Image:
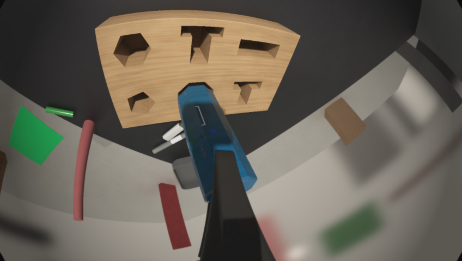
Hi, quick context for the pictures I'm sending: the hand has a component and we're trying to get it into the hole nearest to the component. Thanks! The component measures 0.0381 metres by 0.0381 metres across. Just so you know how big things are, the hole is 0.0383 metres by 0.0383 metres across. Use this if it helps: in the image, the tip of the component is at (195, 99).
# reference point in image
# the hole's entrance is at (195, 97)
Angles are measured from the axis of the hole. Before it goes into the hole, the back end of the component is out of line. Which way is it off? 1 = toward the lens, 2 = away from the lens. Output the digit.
1
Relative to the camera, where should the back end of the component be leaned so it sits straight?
Away from the camera
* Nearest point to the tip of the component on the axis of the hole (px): (196, 99)
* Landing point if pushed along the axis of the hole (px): (194, 97)
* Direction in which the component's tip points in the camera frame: [-0.37, -0.72, 0.59]
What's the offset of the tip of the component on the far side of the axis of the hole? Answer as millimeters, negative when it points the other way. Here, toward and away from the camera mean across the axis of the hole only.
0
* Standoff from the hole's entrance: 4 mm
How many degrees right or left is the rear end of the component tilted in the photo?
2° right.
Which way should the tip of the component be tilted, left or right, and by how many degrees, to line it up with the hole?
Right, 2 degrees
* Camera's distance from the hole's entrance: 18.0 cm
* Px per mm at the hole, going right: 0.9
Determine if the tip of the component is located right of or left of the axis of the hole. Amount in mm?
Left, 1 mm
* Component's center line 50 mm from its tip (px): (208, 134)
